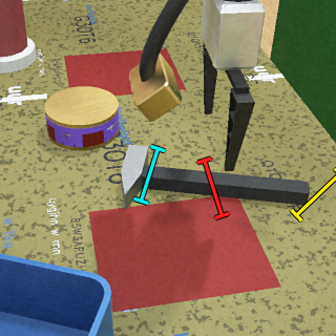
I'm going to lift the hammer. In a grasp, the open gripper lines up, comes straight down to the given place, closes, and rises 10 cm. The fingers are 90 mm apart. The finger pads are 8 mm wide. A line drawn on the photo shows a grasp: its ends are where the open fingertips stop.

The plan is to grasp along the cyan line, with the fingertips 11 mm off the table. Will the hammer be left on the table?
No.
